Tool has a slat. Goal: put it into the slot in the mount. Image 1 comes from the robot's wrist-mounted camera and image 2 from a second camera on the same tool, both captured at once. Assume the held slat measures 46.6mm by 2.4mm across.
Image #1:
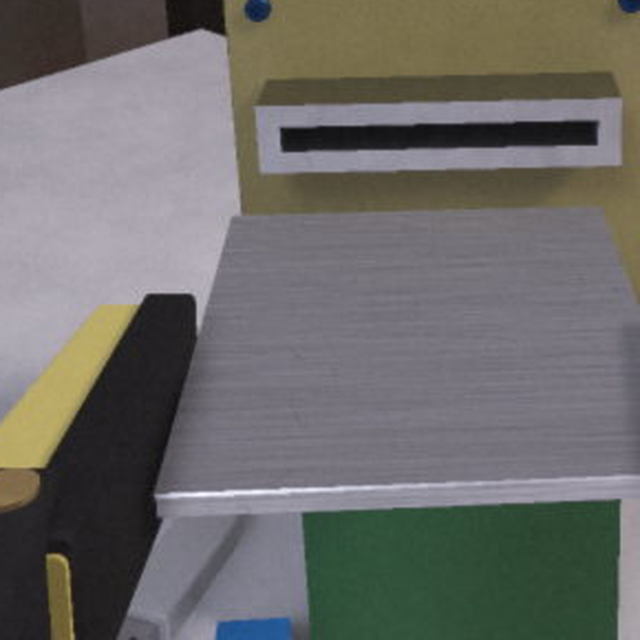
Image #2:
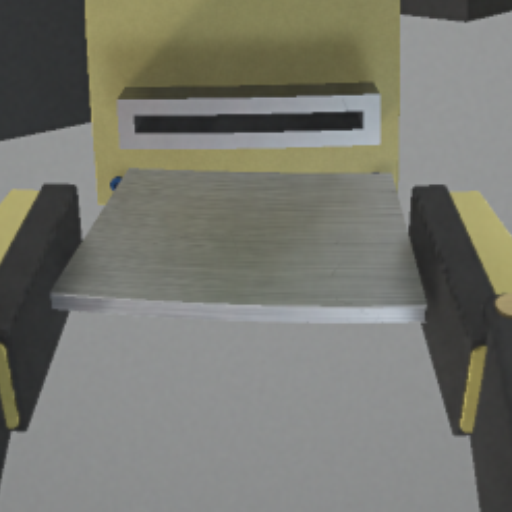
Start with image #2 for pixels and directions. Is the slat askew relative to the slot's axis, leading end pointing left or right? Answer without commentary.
Right

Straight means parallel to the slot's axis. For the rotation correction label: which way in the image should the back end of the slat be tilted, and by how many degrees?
Right, 3°
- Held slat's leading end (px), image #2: [259, 178]
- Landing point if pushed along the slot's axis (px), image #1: [423, 126]
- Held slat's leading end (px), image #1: [417, 218]
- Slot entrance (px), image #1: [439, 136]

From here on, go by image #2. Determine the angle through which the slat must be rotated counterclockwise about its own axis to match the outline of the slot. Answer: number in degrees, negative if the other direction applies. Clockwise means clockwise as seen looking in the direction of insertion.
1
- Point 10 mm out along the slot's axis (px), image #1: [438, 165]
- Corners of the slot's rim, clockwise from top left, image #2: [133, 115], [364, 110], [363, 129], [134, 134]
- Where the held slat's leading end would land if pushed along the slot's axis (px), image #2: [260, 131]

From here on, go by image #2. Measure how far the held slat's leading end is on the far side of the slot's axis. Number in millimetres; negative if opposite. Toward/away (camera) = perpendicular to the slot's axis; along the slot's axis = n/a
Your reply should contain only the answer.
1.6

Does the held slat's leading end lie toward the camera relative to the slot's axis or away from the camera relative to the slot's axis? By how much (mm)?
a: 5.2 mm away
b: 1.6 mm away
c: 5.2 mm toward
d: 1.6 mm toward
b
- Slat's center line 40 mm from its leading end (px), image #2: [241, 280]
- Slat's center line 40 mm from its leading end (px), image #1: [428, 425]
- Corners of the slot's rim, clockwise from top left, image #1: [279, 127], [598, 120], [598, 145], [281, 152]
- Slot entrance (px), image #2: [248, 123]

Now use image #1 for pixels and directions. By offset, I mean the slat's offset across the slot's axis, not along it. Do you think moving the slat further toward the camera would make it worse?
Yes
